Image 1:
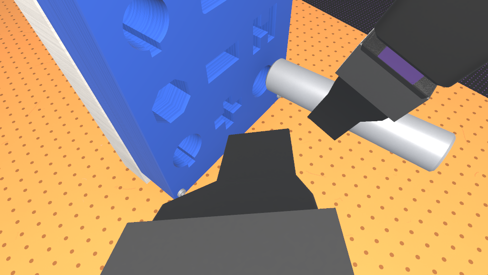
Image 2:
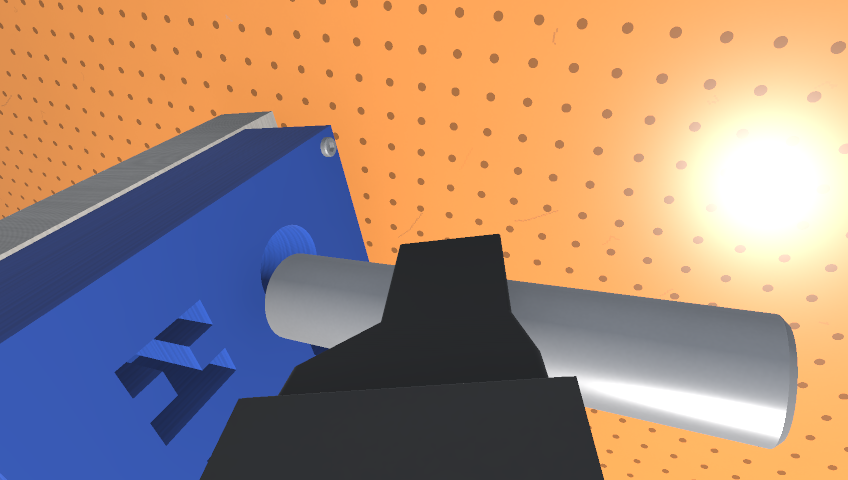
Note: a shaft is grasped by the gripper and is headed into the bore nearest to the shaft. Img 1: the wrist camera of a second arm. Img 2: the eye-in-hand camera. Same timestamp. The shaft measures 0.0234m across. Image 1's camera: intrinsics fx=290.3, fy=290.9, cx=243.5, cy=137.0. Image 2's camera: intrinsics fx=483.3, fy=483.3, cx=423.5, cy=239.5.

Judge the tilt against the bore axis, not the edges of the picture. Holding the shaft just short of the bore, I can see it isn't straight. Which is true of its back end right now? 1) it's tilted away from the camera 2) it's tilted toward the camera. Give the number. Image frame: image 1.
2
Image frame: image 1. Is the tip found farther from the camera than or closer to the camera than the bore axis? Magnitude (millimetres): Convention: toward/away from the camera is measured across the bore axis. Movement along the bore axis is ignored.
9 mm closer
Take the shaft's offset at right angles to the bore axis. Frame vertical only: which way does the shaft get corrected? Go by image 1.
Toward the bottom
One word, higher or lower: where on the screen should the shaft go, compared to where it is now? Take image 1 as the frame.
lower
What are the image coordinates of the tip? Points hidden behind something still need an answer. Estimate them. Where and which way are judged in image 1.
[274, 73]
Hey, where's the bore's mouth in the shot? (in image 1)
[262, 81]
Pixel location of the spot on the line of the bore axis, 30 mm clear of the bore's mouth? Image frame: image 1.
[297, 99]
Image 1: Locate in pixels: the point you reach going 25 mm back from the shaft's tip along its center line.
[305, 88]
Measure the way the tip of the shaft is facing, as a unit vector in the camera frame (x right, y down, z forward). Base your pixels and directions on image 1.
[-0.77, -0.48, 0.42]
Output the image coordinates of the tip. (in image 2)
[292, 294]
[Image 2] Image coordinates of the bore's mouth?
[291, 266]
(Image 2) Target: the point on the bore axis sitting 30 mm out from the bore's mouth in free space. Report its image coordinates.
[376, 275]
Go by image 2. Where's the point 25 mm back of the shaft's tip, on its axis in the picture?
[369, 308]
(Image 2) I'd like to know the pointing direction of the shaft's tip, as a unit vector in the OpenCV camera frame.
[-0.90, -0.09, 0.43]
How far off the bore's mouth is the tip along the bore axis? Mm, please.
10 mm
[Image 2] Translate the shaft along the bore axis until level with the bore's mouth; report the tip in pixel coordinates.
[265, 291]
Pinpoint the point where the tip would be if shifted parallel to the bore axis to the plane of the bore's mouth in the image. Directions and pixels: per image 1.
[263, 68]
